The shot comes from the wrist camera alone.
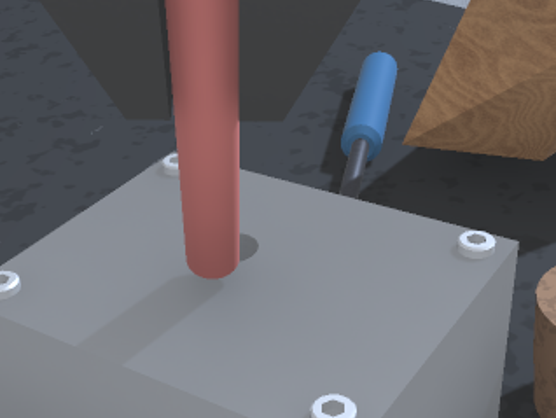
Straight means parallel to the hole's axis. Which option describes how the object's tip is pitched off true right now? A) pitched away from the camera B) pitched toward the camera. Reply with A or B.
A

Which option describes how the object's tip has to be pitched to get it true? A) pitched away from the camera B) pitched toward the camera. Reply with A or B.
B

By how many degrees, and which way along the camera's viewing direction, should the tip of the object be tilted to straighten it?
21.7° toward the camera

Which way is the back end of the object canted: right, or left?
It's canted right.

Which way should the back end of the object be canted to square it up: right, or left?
It should be canted left.

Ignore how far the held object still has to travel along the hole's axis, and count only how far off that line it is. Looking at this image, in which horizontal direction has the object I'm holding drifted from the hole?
To the left.

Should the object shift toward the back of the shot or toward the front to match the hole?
Toward the back
